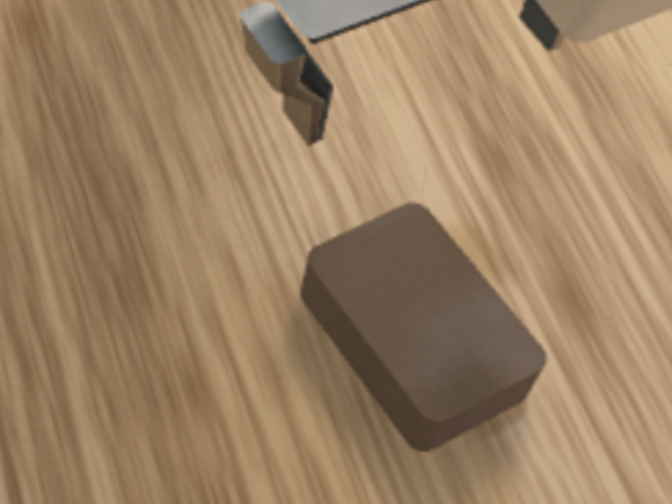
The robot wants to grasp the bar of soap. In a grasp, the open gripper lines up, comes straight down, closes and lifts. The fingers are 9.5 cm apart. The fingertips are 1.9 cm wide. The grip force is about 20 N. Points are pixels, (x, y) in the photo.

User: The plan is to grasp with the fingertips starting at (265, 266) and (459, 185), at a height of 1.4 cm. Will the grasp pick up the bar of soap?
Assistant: No
